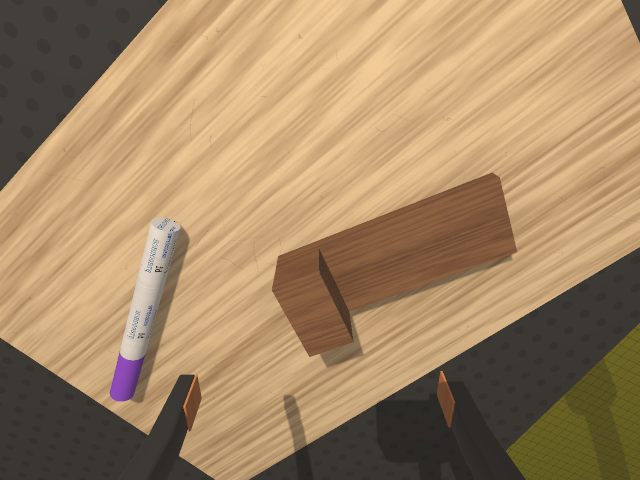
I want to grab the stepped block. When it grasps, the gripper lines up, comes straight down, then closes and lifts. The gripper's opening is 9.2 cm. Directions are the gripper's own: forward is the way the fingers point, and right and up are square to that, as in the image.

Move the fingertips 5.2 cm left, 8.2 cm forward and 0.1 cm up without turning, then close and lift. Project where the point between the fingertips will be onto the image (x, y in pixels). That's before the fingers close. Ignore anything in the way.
(227, 275)

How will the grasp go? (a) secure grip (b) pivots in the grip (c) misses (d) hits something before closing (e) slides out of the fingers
d

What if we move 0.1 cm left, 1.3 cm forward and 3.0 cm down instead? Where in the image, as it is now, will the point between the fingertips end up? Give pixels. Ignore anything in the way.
(318, 412)

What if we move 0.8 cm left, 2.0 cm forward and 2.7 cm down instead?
(301, 396)

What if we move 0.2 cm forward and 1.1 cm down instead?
(319, 401)

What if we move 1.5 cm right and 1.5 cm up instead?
(358, 353)
